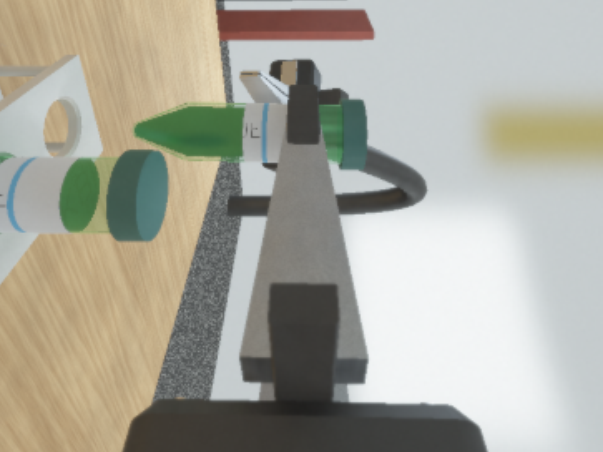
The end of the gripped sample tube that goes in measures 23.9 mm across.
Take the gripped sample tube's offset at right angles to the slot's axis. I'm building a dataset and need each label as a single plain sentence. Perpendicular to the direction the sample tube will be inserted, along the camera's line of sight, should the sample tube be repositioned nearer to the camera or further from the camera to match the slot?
It should be repositioned further from the camera.
